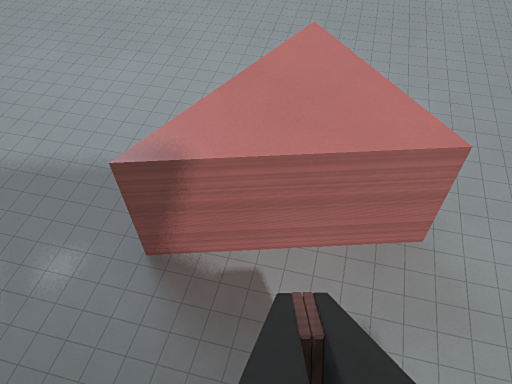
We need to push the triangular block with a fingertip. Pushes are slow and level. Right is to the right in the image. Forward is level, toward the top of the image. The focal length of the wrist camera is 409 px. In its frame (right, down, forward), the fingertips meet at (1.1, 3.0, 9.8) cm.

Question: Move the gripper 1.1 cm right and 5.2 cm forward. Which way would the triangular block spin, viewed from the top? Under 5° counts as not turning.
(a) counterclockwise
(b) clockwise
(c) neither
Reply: a

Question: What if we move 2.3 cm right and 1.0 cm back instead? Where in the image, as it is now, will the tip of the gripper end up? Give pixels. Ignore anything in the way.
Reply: (408, 358)
